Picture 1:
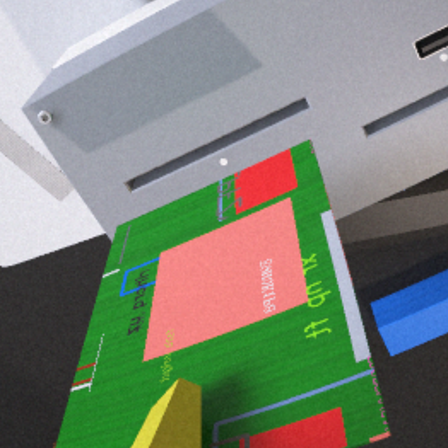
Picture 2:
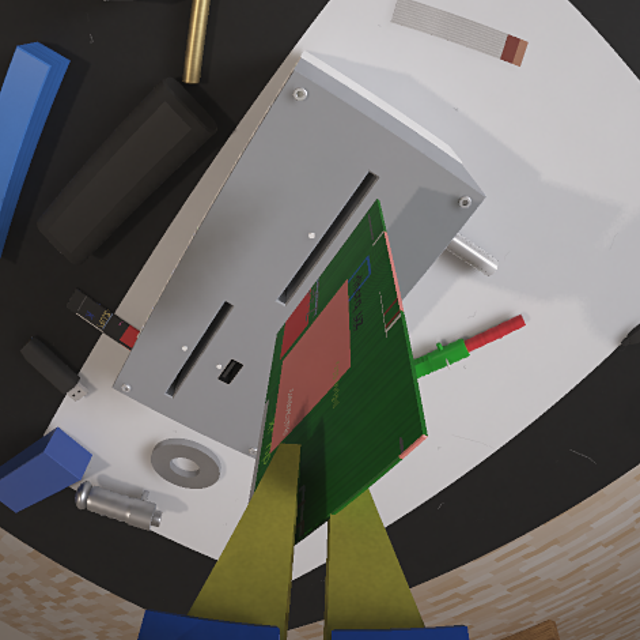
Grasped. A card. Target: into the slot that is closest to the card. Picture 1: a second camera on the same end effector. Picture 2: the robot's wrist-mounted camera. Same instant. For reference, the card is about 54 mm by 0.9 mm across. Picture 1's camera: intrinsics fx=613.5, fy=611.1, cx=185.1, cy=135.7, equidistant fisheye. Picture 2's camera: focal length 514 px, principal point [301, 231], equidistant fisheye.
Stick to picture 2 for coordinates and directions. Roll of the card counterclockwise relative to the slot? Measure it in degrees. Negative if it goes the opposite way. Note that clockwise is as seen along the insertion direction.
0
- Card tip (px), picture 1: [210, 185]
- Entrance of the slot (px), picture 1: [215, 147]
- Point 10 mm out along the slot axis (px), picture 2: [324, 256]
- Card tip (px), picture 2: [324, 271]
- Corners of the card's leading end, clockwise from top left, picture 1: [121, 223], [304, 140], [306, 143], [123, 226]
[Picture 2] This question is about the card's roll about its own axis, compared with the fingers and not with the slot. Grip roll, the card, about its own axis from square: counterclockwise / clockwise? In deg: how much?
31° clockwise
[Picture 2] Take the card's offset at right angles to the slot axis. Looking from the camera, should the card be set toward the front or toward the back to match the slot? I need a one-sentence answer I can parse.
It should be set toward the back.
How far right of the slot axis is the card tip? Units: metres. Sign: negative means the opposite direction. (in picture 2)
+0.0004
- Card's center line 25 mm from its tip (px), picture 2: [322, 319]
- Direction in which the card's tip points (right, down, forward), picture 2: [0.06, -0.41, 0.91]
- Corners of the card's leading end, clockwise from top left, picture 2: [373, 202], [376, 203], [281, 331], [279, 330]
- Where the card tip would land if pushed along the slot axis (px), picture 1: [212, 149]
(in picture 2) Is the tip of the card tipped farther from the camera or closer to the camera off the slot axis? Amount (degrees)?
0°
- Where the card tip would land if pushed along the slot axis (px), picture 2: [325, 240]
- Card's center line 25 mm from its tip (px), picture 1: [207, 242]
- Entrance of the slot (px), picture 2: [324, 242]
